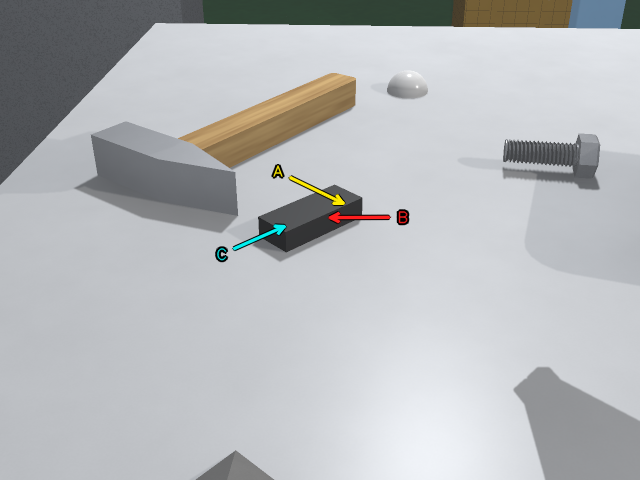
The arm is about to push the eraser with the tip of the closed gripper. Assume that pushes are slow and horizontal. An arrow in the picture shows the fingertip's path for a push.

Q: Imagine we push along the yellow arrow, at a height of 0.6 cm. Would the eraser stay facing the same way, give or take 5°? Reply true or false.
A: false
